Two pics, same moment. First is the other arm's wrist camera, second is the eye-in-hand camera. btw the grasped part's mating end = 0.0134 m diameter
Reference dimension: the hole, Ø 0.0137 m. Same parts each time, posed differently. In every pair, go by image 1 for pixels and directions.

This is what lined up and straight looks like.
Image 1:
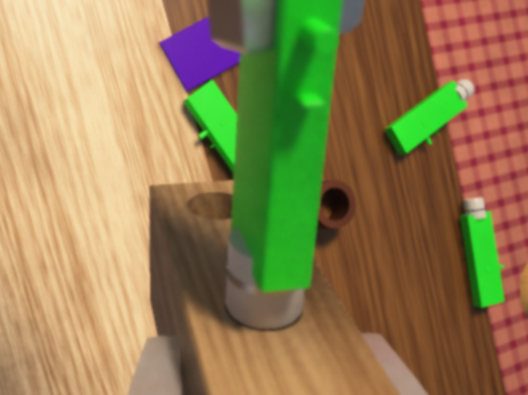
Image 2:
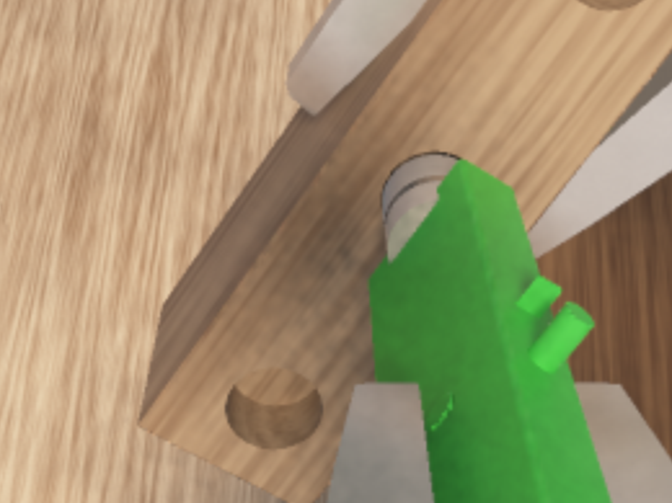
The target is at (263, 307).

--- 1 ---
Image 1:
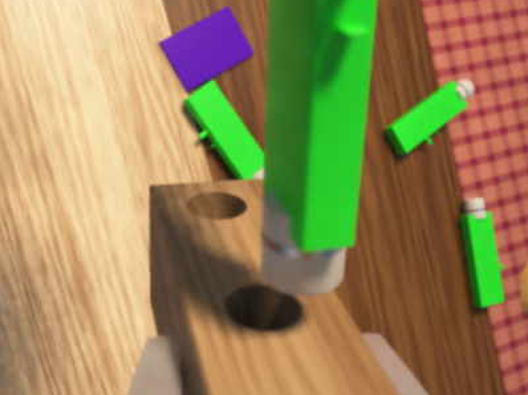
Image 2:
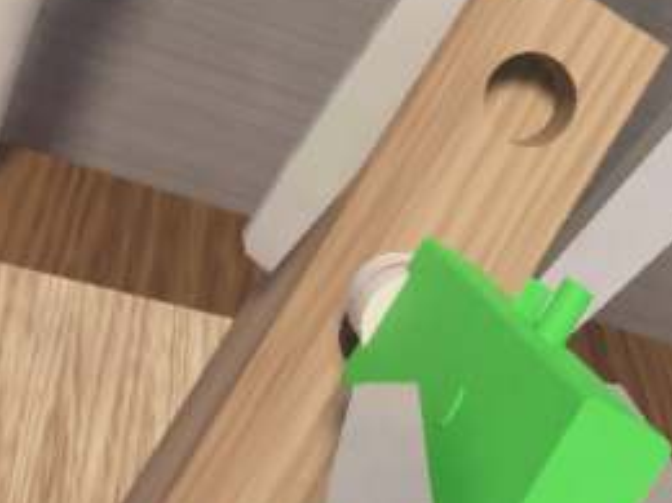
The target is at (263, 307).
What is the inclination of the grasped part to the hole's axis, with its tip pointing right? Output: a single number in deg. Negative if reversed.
2.1
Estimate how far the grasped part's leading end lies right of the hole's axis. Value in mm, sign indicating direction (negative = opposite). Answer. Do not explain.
6
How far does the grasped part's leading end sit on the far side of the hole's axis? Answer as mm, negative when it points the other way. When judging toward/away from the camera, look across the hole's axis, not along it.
-4
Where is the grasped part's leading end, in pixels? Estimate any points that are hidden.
(301, 274)
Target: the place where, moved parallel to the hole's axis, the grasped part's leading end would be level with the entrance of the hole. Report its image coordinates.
(295, 324)
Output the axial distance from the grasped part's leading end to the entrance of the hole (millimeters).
10 mm

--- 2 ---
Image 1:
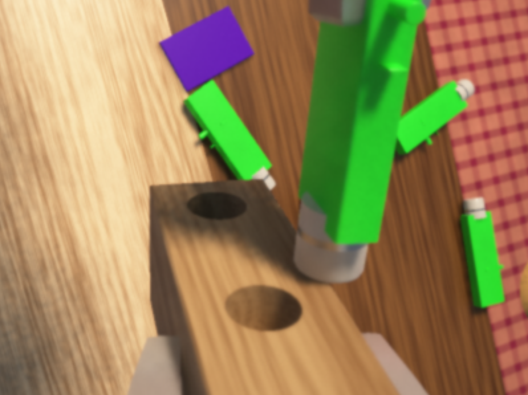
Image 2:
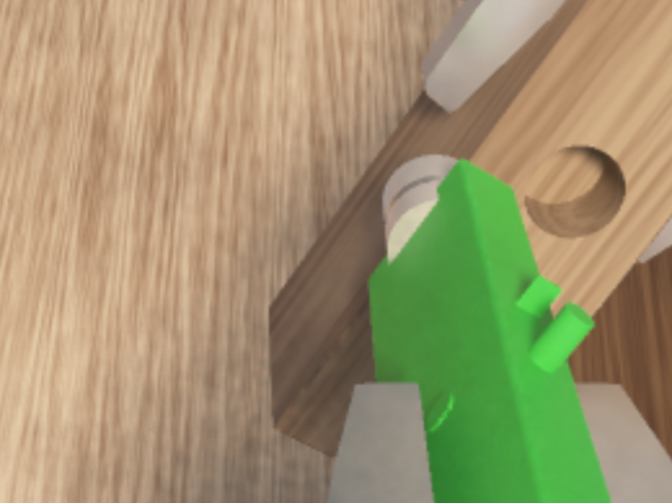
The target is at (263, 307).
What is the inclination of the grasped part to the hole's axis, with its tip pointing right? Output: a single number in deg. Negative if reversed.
-1.4
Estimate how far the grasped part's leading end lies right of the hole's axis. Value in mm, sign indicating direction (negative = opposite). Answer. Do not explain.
11
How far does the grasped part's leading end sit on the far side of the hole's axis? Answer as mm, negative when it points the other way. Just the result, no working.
16
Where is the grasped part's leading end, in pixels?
(328, 265)
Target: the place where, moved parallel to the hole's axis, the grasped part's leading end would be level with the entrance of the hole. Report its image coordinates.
(327, 267)
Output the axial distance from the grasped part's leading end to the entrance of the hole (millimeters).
0 mm

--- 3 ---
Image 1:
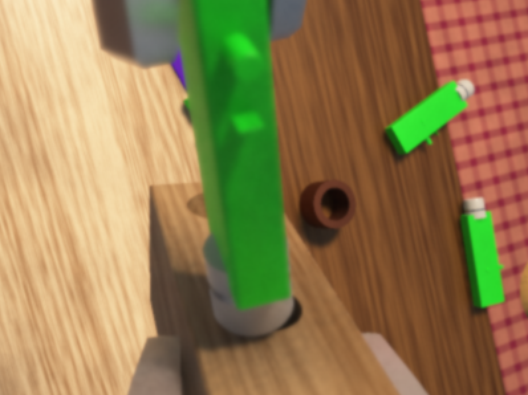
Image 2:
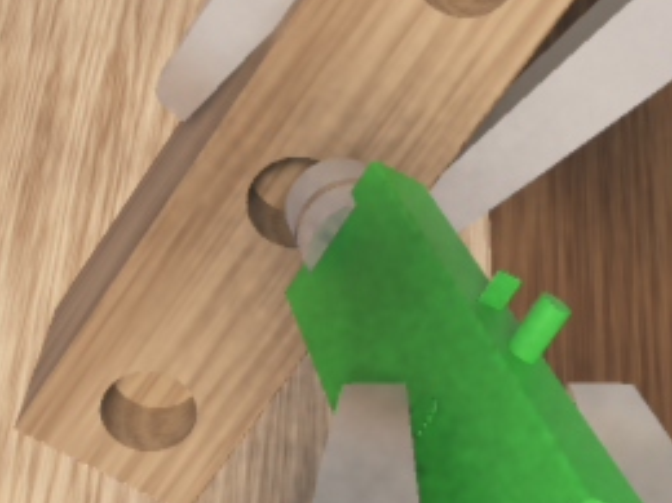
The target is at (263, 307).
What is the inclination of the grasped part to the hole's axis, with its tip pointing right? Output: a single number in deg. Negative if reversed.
8.1
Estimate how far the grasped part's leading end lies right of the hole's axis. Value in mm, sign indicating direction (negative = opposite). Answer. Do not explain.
-2
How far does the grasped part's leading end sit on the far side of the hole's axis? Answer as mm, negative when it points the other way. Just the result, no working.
-5
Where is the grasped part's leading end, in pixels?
(253, 307)
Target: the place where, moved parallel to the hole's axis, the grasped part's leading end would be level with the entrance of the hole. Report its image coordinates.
(252, 322)
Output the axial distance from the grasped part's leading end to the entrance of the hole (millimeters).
3 mm

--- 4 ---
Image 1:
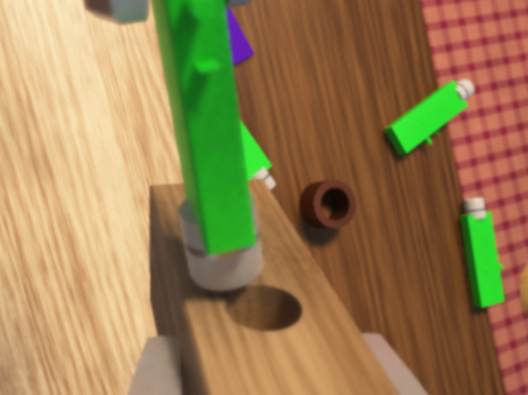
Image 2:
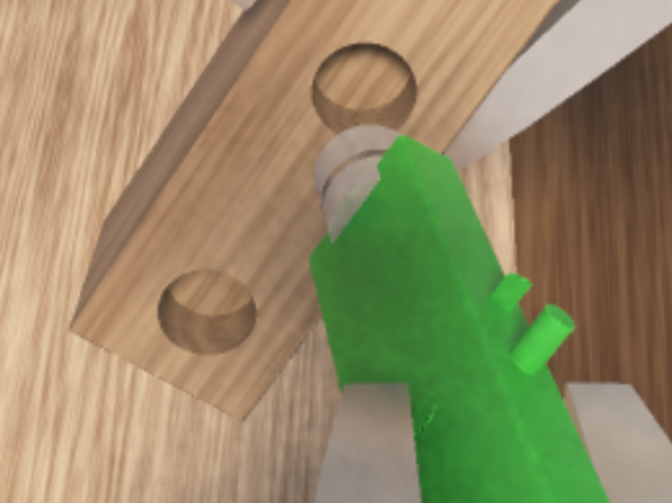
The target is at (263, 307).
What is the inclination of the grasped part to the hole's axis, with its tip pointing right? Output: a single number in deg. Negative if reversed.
9.7
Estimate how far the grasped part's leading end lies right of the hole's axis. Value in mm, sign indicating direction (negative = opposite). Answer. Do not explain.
-7
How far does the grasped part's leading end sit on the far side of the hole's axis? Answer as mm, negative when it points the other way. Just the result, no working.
6
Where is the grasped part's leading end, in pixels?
(226, 269)
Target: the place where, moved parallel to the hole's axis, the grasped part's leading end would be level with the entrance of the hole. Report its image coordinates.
(225, 285)
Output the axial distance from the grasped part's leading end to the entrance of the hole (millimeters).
3 mm

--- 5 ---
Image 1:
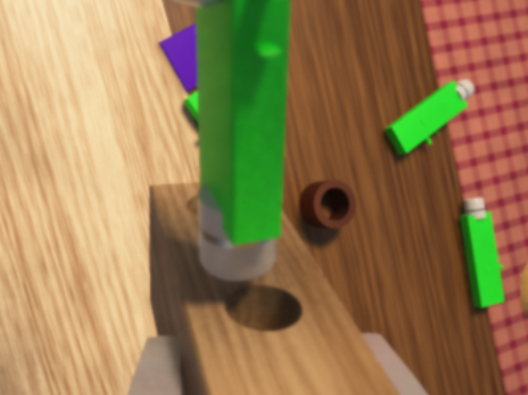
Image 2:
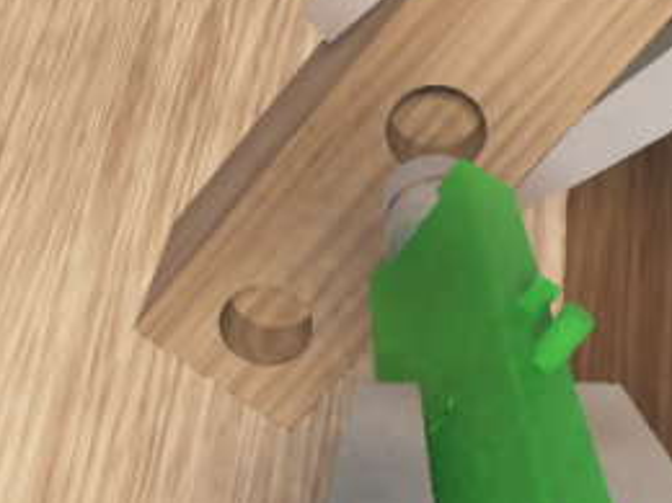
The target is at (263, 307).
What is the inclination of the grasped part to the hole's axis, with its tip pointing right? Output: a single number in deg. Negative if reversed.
2.3
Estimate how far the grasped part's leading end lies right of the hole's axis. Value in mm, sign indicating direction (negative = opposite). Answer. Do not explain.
-5
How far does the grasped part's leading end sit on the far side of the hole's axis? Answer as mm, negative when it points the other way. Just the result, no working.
4
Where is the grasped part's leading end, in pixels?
(237, 259)
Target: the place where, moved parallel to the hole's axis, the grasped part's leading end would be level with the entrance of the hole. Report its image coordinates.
(235, 291)
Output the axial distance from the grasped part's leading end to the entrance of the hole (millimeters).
7 mm
